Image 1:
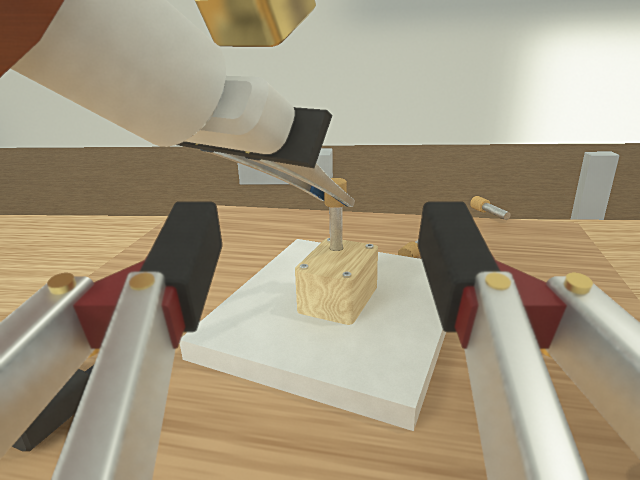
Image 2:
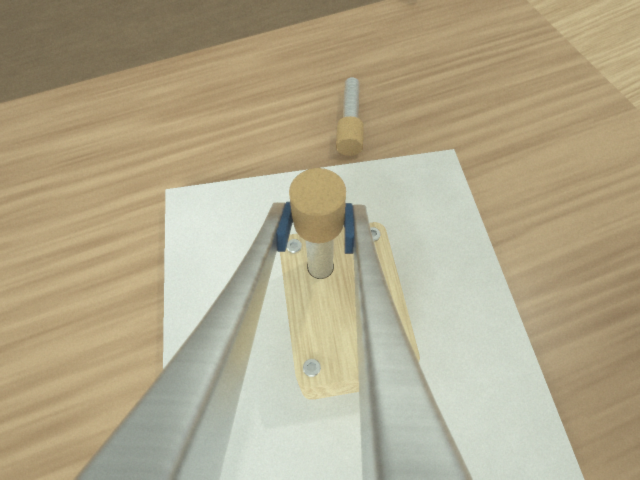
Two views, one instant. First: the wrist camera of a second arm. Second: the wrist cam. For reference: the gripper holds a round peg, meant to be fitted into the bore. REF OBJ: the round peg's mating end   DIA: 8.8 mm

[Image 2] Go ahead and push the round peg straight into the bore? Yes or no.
Yes. It's lined up and straight, so slide it straight in.

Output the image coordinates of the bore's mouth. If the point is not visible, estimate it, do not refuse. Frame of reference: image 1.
(336, 248)

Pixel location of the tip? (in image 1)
(336, 248)

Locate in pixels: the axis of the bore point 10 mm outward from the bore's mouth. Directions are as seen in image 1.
(336, 235)

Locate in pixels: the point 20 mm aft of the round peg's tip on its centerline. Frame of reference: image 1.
(335, 221)

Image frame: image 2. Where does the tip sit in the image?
(320, 266)

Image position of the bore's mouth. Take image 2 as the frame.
(320, 266)

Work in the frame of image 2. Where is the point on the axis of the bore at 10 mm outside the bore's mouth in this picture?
(320, 254)

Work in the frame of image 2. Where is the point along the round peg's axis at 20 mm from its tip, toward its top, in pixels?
(319, 241)

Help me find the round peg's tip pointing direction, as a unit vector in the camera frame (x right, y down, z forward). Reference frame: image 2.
[0.02, 0.46, 0.89]

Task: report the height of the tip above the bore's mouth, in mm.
0.2

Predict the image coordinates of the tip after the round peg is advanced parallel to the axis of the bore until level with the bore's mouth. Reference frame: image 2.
(320, 267)

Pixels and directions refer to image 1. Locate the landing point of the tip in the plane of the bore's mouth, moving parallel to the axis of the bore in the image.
(336, 248)
